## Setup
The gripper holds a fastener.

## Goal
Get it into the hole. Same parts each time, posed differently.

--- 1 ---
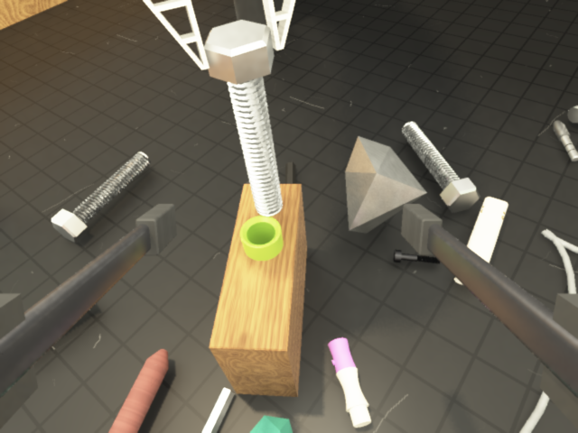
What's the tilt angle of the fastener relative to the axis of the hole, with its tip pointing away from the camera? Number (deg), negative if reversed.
0.0
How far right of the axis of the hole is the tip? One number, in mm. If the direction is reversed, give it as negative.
7.7
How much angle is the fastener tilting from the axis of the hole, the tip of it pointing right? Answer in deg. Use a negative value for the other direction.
0.0
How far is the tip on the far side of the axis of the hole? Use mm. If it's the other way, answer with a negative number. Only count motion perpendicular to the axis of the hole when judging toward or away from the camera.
14.7
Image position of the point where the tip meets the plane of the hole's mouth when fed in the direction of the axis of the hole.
[269, 209]
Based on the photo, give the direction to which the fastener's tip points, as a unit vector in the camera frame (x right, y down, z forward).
[0.09, 0.65, 0.76]

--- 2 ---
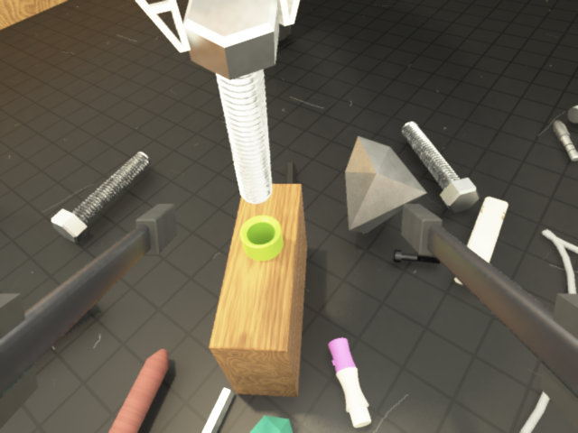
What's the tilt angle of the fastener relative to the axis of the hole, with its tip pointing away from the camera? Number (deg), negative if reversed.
14.9
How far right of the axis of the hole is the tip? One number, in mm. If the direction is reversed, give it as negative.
2.5
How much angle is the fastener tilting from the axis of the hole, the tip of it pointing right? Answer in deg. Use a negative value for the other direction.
-2.1
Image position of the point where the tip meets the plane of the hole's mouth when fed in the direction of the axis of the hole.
[264, 230]
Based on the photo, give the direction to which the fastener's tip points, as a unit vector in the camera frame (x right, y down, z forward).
[0.00, 0.45, 0.89]

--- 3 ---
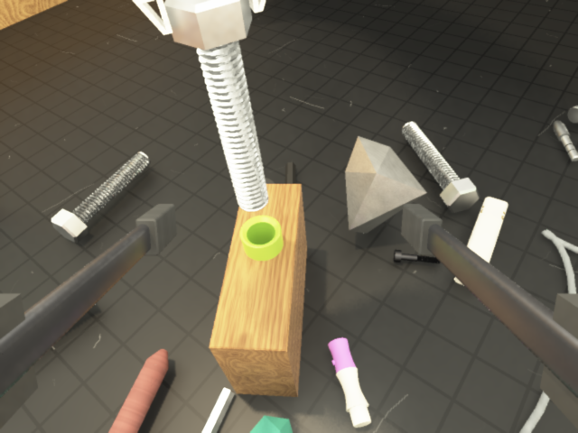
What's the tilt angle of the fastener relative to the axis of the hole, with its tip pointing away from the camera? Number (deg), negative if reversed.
0.0
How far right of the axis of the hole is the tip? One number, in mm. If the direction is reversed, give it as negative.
0.0
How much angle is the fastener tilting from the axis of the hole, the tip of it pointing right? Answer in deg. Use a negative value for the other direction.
0.0
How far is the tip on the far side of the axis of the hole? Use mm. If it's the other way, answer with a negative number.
0.0
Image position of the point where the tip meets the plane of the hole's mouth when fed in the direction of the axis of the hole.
[260, 230]
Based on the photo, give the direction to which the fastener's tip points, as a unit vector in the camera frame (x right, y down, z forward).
[0.09, 0.65, 0.76]

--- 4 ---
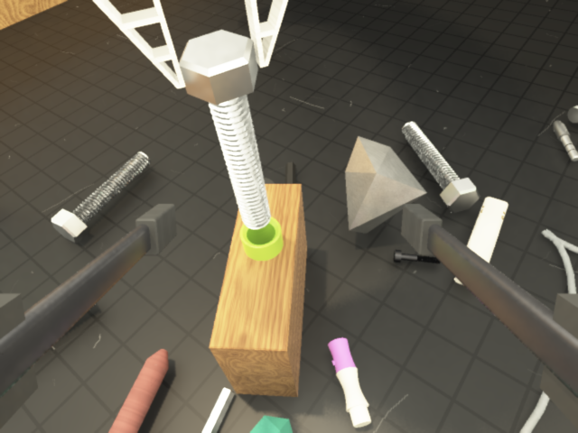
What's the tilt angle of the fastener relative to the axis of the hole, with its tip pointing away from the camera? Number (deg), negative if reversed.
3.8
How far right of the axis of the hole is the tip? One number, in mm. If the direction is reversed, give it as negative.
-0.4
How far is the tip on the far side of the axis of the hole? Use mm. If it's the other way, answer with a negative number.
3.9
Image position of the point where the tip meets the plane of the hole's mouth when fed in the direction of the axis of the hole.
[258, 225]
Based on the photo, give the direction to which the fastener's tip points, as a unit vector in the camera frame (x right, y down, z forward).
[0.08, 0.60, 0.80]

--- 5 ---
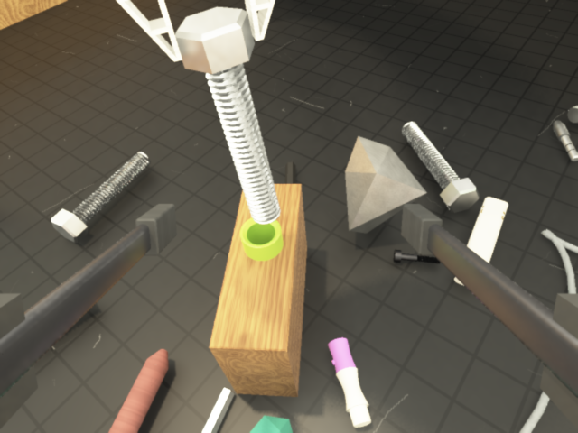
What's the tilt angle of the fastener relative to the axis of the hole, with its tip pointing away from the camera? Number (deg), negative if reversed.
-4.1
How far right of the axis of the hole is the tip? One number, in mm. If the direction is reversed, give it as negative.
5.1
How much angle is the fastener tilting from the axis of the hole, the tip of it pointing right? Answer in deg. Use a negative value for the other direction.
3.3
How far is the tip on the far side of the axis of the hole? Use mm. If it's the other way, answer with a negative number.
0.5
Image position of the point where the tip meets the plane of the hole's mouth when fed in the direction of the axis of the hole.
[269, 228]
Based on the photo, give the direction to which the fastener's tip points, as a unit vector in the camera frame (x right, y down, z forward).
[0.16, 0.69, 0.71]

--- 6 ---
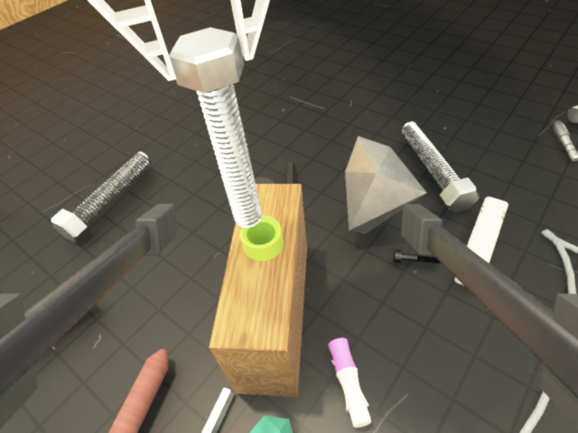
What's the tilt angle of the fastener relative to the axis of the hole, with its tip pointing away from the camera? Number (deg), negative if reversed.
-1.7
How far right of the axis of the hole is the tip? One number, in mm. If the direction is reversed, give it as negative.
-4.8
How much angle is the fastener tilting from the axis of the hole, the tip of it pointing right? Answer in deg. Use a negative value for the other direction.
0.0
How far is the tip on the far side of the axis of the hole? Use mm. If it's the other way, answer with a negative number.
9.0
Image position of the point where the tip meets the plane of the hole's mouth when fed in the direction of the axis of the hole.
[249, 221]
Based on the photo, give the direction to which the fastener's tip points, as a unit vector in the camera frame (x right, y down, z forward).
[0.10, 0.67, 0.74]

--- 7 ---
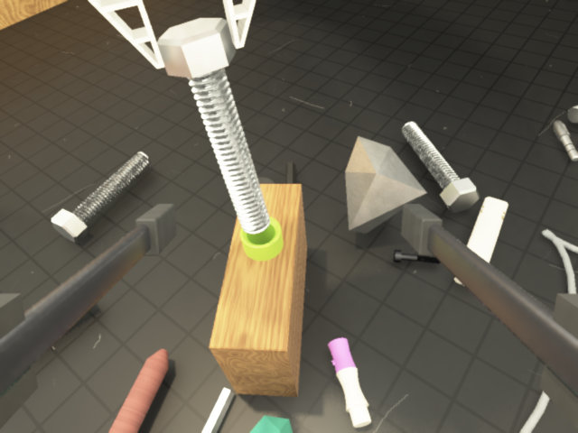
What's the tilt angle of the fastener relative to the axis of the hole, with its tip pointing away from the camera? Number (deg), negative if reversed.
-9.4
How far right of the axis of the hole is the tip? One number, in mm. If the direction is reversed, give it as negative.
-1.4
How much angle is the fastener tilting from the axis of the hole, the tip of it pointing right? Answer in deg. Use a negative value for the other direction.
3.9
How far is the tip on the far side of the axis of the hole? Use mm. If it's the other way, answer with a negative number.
-2.5
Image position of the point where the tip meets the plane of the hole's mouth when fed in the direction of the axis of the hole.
[258, 234]
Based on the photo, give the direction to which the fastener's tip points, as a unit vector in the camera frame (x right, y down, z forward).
[0.19, 0.74, 0.64]
